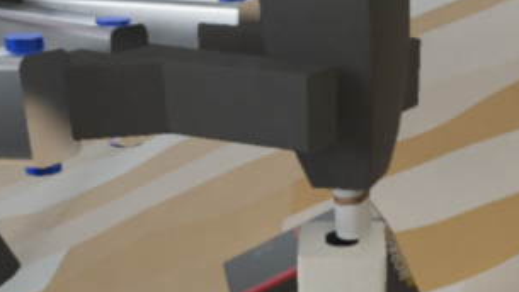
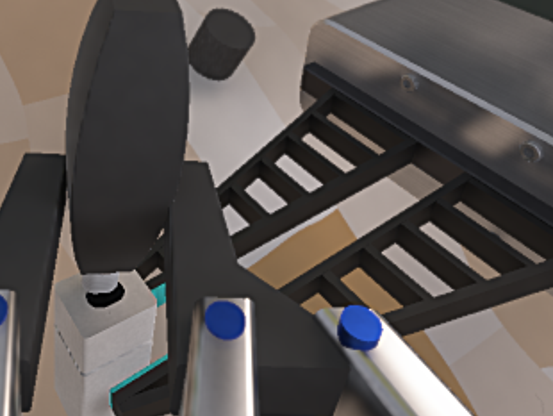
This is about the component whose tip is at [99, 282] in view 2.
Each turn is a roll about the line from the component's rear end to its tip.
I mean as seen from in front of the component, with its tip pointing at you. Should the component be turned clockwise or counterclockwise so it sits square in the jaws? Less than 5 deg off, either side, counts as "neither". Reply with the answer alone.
counterclockwise
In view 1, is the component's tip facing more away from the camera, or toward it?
away
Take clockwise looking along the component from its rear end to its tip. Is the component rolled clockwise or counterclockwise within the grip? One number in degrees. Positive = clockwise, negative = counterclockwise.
-10
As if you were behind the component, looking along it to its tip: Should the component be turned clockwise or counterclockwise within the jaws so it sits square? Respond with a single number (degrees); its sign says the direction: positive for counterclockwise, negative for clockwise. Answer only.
-10
